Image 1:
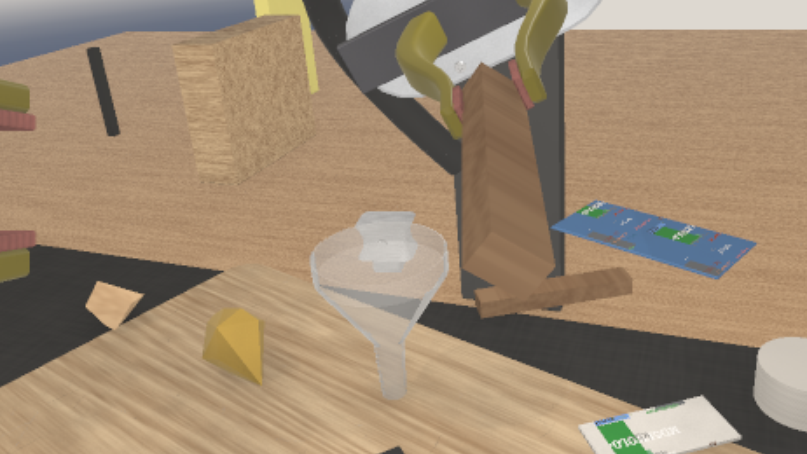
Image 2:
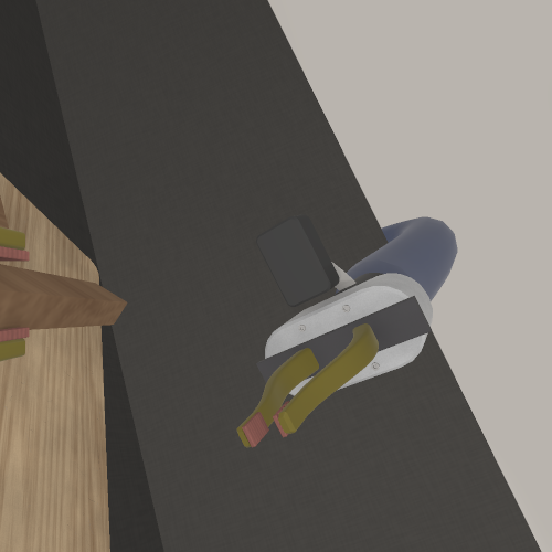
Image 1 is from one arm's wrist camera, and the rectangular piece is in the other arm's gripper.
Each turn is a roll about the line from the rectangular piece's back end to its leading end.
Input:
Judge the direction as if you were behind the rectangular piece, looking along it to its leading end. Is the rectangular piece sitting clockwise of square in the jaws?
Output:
yes

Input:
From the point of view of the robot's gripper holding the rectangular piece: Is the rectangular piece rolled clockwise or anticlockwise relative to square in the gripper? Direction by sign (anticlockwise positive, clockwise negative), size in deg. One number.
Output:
-31

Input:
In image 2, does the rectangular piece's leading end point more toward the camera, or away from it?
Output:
away

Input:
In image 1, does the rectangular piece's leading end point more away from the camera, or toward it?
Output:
toward

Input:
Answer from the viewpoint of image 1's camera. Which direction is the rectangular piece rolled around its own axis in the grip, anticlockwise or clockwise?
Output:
anticlockwise
